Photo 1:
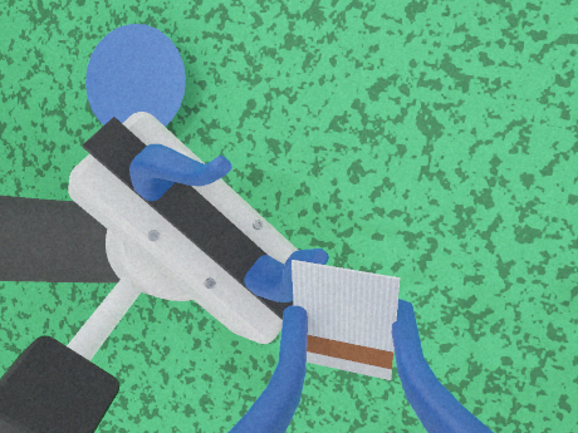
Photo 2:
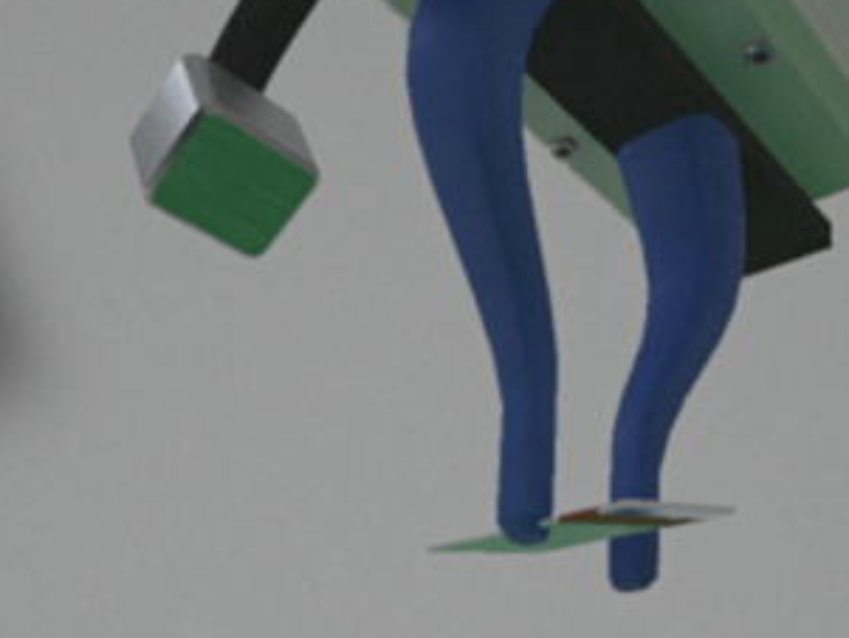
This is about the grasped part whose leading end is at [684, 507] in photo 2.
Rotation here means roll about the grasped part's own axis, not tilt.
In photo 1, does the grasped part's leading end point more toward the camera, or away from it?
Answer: away
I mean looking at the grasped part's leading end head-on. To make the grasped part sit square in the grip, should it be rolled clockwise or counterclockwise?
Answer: clockwise
